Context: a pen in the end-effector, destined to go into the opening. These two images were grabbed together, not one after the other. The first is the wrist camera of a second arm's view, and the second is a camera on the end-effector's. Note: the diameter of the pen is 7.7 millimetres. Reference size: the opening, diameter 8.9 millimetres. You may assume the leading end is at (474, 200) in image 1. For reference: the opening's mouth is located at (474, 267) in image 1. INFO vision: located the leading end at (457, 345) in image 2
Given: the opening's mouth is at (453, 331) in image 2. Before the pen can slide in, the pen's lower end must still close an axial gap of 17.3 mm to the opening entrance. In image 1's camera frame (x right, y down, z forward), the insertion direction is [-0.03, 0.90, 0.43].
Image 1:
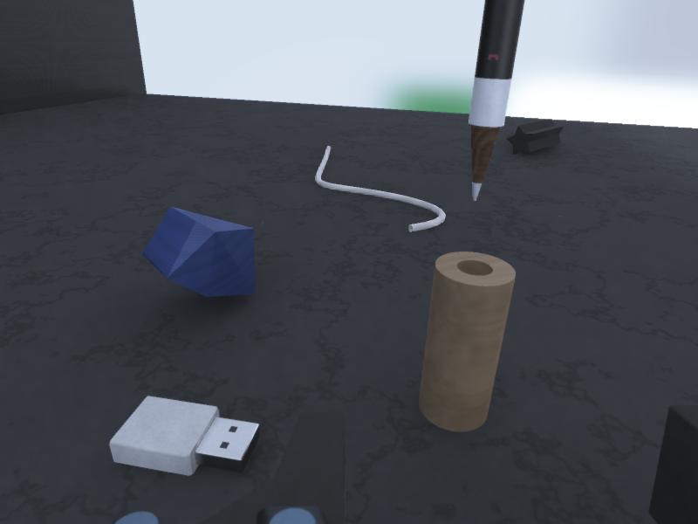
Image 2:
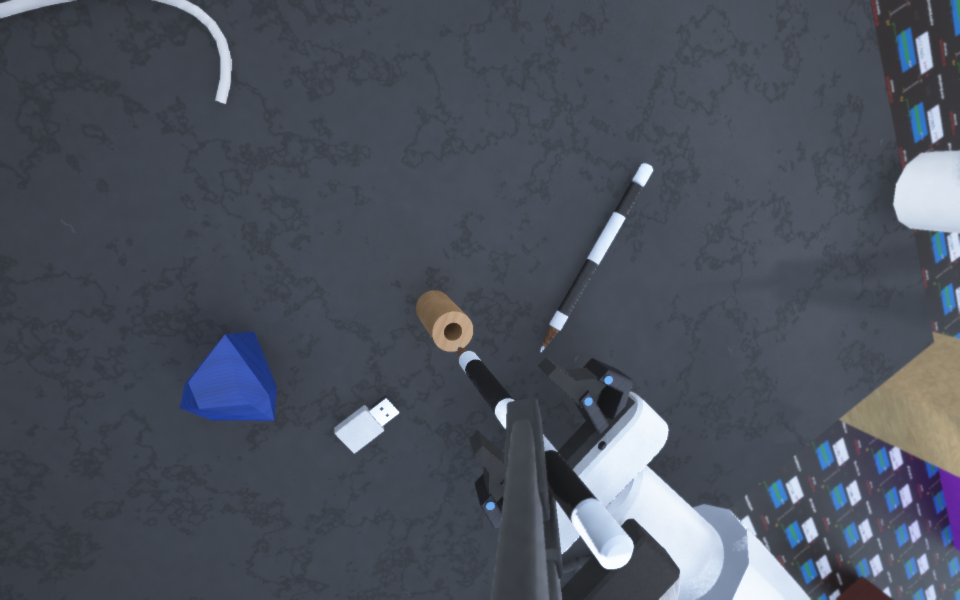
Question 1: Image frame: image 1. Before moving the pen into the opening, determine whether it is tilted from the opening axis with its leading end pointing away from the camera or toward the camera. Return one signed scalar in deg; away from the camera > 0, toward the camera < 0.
0
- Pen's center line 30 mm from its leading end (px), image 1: (495, 63)
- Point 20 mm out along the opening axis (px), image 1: (487, 190)
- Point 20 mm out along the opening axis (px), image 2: (464, 345)
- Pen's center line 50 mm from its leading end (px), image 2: (493, 393)
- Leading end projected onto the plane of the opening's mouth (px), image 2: (448, 334)
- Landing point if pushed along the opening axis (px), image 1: (464, 265)
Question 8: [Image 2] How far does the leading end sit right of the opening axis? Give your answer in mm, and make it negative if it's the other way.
-2.4
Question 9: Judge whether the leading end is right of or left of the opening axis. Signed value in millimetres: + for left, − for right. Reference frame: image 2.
+2.4
